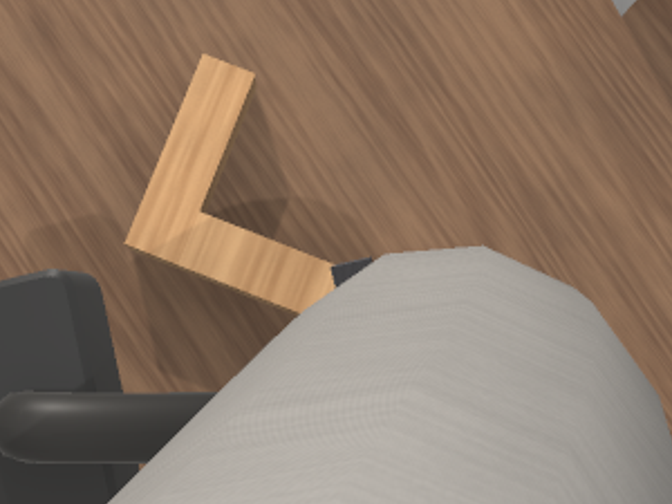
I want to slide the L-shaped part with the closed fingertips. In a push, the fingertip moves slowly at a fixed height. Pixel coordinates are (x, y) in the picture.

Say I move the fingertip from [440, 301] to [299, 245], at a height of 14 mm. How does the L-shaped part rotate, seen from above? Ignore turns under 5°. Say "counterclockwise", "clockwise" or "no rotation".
no rotation

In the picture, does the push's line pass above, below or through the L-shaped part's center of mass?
Through it

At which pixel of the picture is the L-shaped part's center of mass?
[230, 215]
